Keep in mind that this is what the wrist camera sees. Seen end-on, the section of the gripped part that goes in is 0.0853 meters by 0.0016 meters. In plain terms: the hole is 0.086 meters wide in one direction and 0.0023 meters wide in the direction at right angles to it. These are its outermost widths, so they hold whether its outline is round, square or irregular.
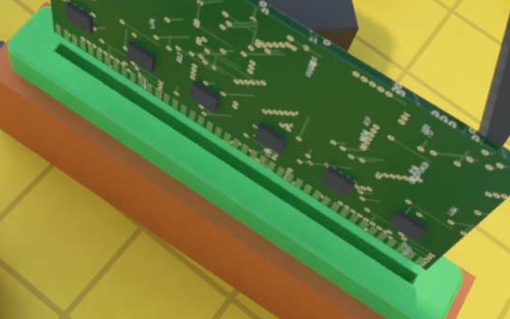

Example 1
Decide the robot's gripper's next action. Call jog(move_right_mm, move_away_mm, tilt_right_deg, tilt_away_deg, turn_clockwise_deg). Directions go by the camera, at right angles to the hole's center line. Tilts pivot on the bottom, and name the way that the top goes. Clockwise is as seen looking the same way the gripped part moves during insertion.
jog(0.0, 0.2, 1, 0, 0)
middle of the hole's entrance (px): (229, 158)
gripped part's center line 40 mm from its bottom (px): (267, 31)
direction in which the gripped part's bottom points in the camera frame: [-0.13, 0.49, 0.86]
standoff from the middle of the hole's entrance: 7.7 mm
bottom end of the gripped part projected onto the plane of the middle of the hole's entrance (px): (228, 159)
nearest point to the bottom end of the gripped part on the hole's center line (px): (234, 142)
